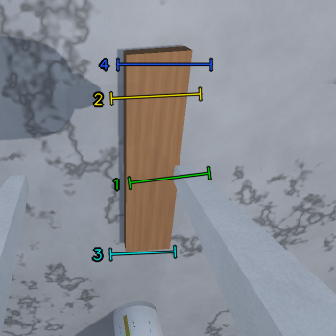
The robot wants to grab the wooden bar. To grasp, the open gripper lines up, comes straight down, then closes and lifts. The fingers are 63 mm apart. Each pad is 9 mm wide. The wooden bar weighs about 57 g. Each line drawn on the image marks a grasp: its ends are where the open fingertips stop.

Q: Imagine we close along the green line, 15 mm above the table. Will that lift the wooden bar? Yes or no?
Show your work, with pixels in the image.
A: Open fingertips: (129, 182) and (209, 173)
Way in: clear.
Between the pads: nothing. They close 3 mm short of it.
Answer: No
